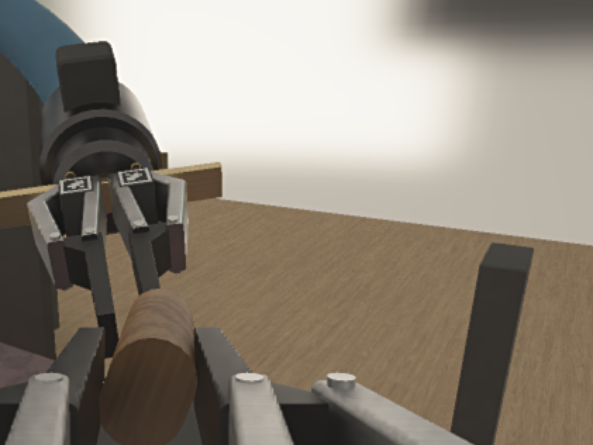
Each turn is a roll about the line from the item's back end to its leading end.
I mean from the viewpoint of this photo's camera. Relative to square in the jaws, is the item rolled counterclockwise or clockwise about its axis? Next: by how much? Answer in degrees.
20° clockwise
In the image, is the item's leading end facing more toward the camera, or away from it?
Away
